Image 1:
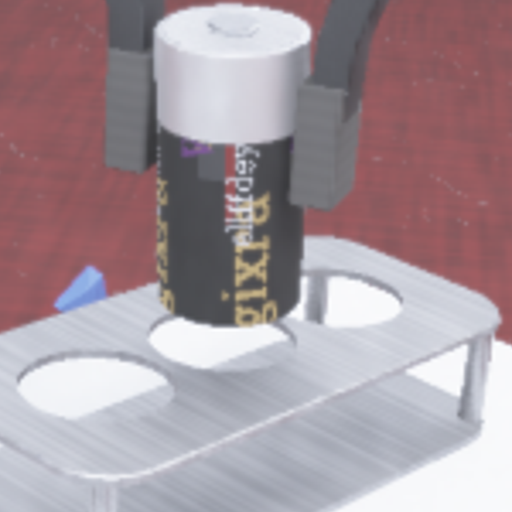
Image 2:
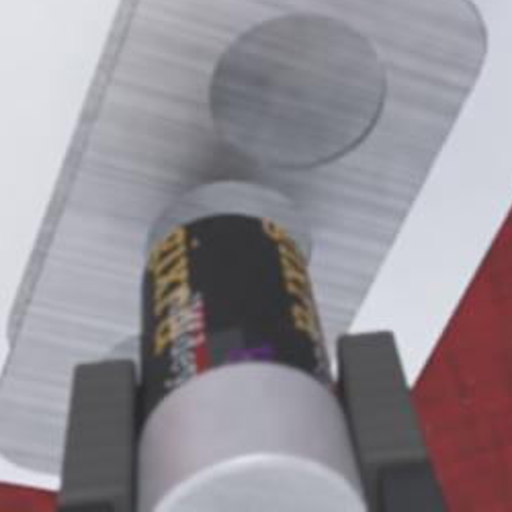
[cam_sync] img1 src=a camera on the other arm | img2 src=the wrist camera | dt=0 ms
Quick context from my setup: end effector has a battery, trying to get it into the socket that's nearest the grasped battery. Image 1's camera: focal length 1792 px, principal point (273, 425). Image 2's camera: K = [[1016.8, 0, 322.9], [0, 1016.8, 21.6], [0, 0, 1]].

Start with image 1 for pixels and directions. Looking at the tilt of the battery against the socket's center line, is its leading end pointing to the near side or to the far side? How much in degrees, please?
Far side, 3°
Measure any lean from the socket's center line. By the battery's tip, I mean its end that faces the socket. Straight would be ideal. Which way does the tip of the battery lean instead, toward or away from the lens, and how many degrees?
Away from the lens, 3°
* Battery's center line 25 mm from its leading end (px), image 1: (231, 168)
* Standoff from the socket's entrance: 8.8 mm
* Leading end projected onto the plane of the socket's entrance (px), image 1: (226, 339)
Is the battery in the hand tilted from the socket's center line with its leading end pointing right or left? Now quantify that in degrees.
Right, 3°
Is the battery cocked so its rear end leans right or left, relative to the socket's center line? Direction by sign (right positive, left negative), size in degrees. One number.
-3
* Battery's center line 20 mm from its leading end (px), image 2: (235, 369)
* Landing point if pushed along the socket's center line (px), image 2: (222, 249)
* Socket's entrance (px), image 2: (229, 251)
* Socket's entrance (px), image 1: (222, 337)
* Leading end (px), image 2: (224, 284)
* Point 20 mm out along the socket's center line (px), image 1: (229, 236)
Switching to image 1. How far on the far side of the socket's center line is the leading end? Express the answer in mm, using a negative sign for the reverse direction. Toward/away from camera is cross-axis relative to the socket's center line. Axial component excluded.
-1.0
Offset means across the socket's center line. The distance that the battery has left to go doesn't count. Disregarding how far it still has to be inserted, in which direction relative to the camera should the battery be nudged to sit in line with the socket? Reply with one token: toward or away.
away
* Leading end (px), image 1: (229, 296)
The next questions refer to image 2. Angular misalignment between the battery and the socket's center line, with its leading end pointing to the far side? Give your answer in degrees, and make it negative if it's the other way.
4
